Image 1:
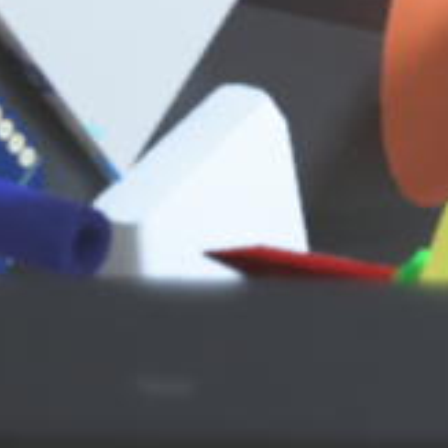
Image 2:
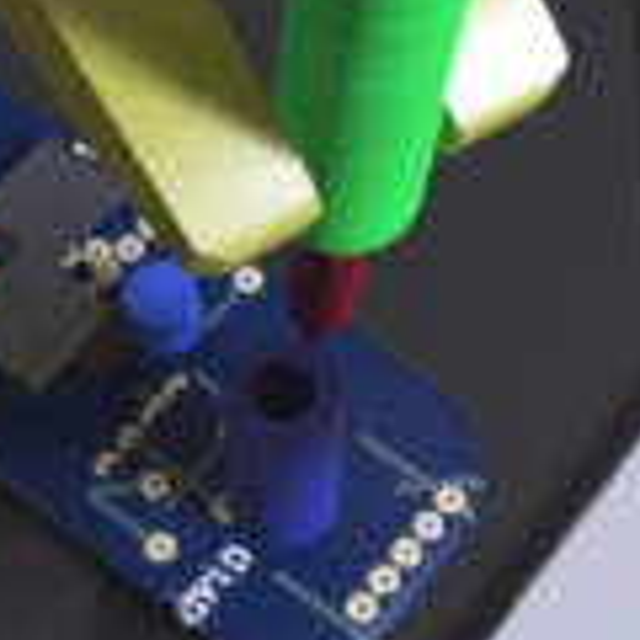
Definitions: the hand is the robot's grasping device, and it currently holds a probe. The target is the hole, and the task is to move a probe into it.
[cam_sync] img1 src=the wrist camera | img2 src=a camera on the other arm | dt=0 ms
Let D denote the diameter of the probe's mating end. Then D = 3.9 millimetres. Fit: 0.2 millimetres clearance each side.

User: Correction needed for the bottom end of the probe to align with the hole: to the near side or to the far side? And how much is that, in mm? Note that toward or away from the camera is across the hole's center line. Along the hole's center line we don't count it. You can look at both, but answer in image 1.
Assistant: 2.0 mm to the near side
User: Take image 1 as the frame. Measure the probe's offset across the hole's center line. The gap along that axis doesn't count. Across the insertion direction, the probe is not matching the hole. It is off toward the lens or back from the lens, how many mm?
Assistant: Back from the lens, 2.0 mm.
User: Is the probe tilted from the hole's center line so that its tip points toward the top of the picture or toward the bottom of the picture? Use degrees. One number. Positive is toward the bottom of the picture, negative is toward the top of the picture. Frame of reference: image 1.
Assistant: +5
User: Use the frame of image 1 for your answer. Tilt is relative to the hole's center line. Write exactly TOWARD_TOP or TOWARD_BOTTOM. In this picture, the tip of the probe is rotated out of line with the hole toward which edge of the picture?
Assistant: TOWARD_BOTTOM
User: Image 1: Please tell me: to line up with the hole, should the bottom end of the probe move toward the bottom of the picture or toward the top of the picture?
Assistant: Down
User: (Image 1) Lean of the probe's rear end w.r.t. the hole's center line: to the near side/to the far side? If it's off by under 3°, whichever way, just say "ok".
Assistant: Far side
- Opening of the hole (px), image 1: [87, 244]
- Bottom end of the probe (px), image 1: [202, 252]
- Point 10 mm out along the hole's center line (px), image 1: [172, 269]
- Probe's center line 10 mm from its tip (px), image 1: [296, 270]
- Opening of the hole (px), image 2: [281, 390]
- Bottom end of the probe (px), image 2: [311, 339]
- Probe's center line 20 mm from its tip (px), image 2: [339, 197]
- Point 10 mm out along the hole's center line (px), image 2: [281, 311]
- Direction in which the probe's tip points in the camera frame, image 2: [-0.06, 0.46, 0.89]
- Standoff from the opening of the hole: 11.4 mm
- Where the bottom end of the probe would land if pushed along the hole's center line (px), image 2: [310, 428]
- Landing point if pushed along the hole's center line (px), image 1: [106, 225]
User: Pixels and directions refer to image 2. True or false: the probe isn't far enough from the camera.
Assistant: True
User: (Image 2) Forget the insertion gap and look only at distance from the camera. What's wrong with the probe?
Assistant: Too close to the camera.
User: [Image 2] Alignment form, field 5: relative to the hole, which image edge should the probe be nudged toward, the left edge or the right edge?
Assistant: Left edge
